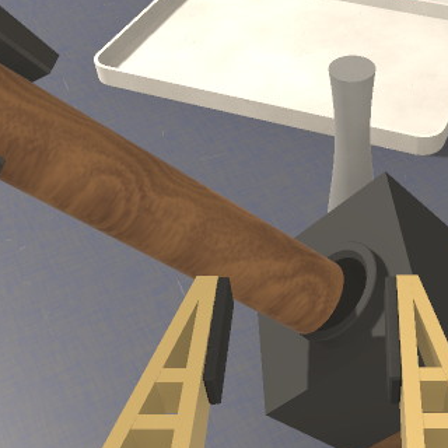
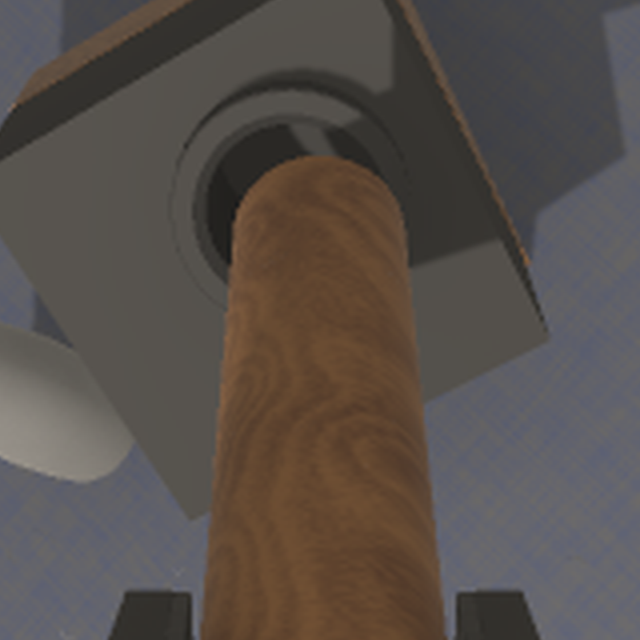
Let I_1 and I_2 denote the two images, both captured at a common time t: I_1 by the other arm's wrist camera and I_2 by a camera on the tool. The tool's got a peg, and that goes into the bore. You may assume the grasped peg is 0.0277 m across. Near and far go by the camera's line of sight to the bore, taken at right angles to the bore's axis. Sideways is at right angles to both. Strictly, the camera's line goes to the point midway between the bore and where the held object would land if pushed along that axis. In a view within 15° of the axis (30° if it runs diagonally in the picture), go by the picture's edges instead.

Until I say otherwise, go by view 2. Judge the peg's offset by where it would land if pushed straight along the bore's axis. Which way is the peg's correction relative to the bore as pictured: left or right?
Left

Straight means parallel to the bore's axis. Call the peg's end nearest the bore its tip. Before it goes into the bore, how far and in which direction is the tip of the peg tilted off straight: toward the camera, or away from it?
7° toward the camera

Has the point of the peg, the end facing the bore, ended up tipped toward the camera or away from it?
Toward the camera

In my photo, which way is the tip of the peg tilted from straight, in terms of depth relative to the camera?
Toward the camera

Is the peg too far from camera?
Yes

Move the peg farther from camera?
No
